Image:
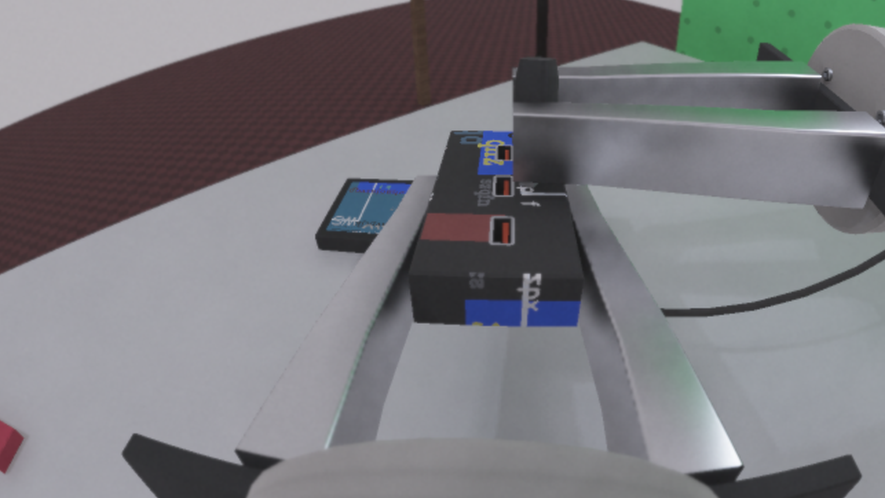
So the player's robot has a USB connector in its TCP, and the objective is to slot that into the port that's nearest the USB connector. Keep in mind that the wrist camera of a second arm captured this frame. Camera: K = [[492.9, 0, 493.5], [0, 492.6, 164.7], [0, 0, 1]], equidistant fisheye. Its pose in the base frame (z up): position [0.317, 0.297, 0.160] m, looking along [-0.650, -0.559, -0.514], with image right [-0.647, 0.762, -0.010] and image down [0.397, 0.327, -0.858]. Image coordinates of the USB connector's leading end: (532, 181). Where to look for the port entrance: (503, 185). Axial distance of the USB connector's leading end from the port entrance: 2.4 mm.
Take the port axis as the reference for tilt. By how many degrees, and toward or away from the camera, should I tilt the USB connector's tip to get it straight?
8.5 degrees, away from the camera.
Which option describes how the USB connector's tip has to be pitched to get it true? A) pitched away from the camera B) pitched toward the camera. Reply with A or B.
A
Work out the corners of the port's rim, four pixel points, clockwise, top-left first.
(496, 176), (511, 177), (511, 195), (495, 195)
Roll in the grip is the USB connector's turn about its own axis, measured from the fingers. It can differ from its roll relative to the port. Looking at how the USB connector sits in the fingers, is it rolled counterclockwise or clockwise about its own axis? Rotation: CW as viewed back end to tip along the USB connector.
Clockwise
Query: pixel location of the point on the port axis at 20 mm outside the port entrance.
(504, 123)
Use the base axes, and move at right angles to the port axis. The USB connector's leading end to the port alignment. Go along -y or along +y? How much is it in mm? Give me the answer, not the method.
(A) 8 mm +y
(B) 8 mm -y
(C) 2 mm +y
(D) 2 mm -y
B
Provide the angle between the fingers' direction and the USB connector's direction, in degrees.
87.8
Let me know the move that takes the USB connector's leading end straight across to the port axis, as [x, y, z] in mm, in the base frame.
[4.1, -7.7, -0.1]
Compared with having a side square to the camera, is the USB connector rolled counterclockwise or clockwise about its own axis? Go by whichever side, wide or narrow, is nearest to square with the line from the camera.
Clockwise
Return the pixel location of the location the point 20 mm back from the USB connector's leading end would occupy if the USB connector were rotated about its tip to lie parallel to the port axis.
(534, 118)
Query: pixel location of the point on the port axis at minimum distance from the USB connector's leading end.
(503, 178)
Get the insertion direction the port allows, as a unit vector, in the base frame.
[0.09, 0.06, -0.99]
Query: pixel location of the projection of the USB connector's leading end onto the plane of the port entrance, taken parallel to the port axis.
(531, 188)
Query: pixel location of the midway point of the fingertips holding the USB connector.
(512, 120)
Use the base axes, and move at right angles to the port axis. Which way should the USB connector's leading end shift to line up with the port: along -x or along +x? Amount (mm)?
4 mm +x
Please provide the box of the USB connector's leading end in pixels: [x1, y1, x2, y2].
[518, 175, 544, 188]
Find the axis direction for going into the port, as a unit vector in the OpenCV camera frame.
[-0.01, 0.91, 0.42]
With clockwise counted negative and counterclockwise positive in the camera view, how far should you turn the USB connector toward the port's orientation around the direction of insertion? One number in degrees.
+19.4°
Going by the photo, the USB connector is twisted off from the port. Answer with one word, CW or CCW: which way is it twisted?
CW
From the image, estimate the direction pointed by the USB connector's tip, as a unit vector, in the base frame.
[0.22, 0.13, -0.97]
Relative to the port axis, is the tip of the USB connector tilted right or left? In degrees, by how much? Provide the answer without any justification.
1.0° left
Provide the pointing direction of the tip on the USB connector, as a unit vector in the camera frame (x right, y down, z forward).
[-0.03, 0.96, 0.28]
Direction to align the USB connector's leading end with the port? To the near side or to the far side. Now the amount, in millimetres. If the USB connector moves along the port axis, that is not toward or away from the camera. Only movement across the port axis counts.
1 mm to the far side
